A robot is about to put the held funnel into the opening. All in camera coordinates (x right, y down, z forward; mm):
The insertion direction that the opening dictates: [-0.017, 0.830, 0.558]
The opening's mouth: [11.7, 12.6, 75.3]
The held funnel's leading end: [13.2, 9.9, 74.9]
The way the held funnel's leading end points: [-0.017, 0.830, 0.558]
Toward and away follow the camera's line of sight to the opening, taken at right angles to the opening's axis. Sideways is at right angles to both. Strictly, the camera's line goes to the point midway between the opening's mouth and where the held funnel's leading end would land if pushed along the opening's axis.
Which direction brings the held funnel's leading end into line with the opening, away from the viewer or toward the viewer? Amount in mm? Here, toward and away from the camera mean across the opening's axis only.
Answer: Toward, 1.5 mm

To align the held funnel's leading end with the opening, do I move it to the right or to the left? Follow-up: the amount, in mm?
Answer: Left, 1.2 mm

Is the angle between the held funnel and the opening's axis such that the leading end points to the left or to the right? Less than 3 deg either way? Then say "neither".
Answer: neither
